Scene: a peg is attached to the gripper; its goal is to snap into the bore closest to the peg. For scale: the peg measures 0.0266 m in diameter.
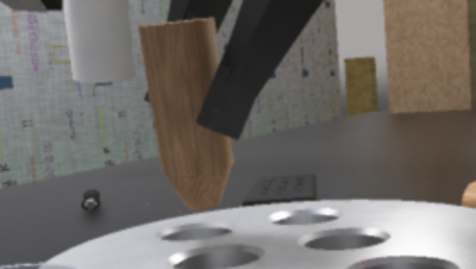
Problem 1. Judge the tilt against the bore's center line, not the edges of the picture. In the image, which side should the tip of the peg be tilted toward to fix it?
Left

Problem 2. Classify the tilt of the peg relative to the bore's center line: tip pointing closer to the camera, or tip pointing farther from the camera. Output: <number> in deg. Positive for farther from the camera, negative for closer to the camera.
7

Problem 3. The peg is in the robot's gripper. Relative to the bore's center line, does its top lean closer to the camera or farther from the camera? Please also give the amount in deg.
7° closer

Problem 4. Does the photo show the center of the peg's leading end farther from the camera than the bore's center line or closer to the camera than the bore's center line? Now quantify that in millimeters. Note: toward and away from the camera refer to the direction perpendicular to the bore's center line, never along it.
Can't tell exactly from this view: probably between 17.0 mm closer and 3.0 mm closer. I'd look again from closer, or from another side.
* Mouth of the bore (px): (196, 230)
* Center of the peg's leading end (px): (203, 205)
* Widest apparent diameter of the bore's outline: 73 px
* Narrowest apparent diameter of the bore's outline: 15 px
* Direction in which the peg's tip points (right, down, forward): [0.11, 0.96, 0.25]
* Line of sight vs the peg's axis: 73°

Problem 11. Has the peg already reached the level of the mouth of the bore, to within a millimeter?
No
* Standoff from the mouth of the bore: 11.1 mm
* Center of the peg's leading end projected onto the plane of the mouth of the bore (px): (206, 234)
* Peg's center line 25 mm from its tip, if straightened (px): (197, 139)
